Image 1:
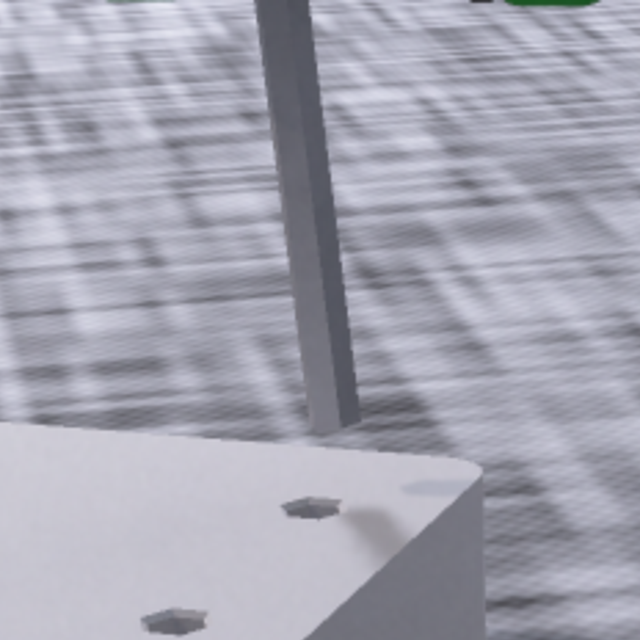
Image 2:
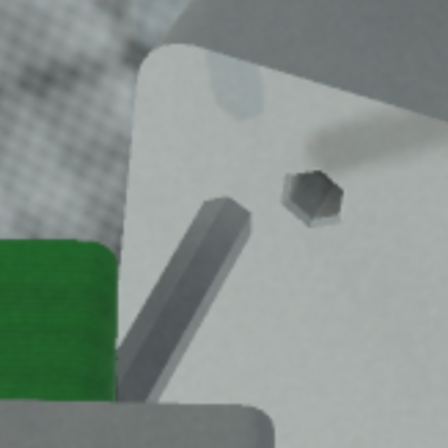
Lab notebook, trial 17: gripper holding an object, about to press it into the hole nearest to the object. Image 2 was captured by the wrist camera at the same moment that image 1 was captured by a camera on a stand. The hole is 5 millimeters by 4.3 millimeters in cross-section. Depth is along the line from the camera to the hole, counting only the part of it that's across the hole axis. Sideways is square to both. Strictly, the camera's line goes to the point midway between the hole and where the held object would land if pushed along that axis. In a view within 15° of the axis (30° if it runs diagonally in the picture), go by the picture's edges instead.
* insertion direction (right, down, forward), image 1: [0.04, 0.92, 0.38]
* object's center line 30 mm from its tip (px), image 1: [289, 64]
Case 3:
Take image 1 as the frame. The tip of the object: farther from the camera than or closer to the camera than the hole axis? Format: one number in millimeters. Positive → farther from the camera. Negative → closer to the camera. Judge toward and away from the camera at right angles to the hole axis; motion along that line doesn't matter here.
4.7
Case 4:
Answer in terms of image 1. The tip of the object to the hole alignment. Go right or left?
left
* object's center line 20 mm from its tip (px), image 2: [131, 385]
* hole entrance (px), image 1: [313, 508]
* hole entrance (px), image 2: [314, 198]
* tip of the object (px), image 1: [335, 425]
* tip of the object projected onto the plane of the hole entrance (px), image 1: [338, 489]
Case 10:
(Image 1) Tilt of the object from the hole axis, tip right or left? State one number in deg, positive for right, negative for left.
4.8
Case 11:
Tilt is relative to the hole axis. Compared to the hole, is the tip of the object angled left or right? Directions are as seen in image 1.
Right.
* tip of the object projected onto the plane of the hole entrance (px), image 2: [254, 177]
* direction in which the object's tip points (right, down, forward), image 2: [0.40, -0.69, 0.60]
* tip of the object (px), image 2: [228, 215]
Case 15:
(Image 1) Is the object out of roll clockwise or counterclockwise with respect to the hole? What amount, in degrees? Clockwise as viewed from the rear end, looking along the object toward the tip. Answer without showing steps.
counterclockwise, 3.9°
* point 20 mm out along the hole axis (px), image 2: [221, 346]
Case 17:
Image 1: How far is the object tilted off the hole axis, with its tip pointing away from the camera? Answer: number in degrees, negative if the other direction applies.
-0.5
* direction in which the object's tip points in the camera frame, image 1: [0.12, 0.92, 0.37]
